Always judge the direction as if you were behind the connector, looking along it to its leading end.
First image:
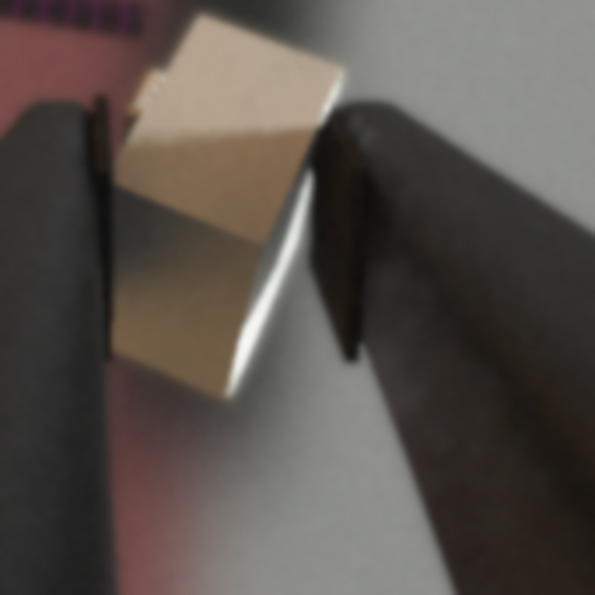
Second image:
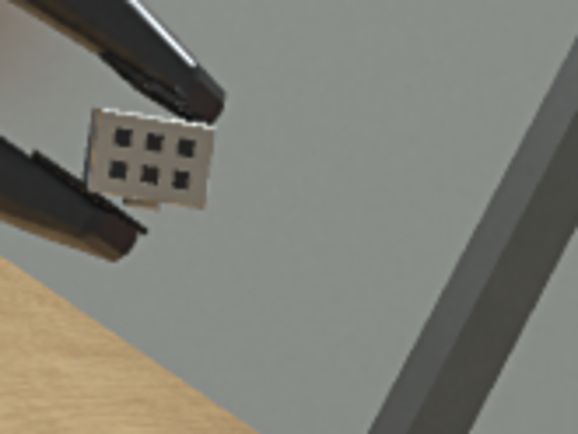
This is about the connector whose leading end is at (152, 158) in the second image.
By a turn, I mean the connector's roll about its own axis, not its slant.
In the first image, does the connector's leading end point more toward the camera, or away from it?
Away
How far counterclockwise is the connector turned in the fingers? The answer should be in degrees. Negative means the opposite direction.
-26
